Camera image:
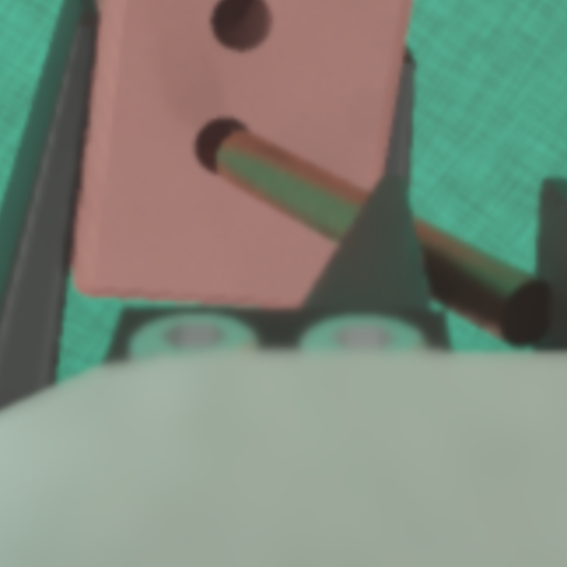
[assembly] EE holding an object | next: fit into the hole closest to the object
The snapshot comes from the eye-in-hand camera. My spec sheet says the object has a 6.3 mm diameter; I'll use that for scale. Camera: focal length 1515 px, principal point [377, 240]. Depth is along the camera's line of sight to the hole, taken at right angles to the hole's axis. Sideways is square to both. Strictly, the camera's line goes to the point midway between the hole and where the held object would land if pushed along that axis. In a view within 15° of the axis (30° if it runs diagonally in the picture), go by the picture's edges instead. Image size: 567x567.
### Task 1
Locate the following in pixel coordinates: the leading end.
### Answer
[241, 158]
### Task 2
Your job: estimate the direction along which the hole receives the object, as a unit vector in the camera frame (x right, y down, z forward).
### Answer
[-0.25, -0.34, 0.91]
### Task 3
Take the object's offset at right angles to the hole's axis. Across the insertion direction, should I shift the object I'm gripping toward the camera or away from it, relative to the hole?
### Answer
I should shift it away from the camera.
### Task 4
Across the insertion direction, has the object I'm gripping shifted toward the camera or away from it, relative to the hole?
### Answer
It has shifted toward the camera.
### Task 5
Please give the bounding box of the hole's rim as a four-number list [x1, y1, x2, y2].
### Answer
[194, 117, 254, 175]
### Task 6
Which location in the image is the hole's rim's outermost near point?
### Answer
[209, 121]
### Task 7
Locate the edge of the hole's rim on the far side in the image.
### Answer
[238, 171]
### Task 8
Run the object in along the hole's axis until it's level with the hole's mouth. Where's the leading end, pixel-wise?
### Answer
[229, 136]
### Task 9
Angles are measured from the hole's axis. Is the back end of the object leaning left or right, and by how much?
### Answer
Right, 16°
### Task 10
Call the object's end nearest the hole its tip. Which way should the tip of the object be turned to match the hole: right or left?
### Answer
Right
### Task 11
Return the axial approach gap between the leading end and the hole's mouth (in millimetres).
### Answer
9
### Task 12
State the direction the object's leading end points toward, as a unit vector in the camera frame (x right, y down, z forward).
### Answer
[-0.55, -0.30, 0.78]
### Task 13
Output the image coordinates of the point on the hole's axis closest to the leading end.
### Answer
[236, 168]
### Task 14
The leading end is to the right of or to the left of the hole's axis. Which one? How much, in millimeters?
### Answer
1 mm right
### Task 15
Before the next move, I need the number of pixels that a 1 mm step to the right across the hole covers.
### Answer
8.7
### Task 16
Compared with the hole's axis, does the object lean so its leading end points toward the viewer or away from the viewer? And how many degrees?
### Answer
9 degrees toward
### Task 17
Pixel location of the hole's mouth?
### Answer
[224, 146]
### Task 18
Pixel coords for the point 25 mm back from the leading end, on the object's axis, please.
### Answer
[364, 225]
